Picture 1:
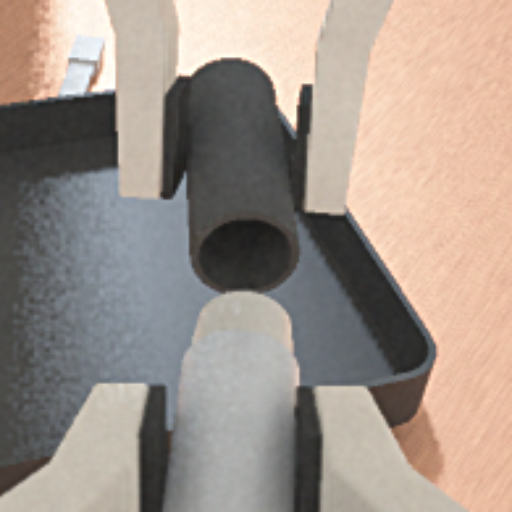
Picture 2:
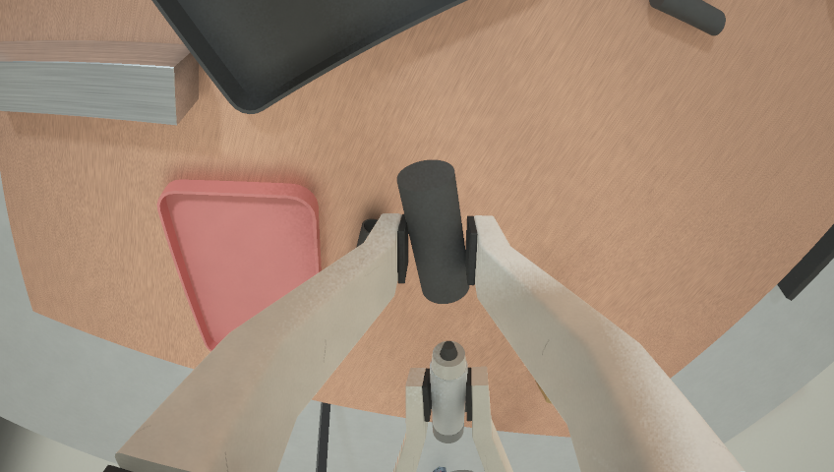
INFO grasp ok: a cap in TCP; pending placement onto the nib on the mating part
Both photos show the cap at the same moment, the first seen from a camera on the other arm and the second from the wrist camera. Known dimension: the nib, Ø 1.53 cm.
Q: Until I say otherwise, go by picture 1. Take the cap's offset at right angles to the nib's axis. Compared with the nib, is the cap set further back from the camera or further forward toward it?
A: Further back
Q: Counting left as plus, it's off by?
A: 0.8 mm
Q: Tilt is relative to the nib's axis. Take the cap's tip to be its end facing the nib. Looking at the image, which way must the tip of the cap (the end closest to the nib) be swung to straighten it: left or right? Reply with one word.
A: left
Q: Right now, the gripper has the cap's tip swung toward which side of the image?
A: Right
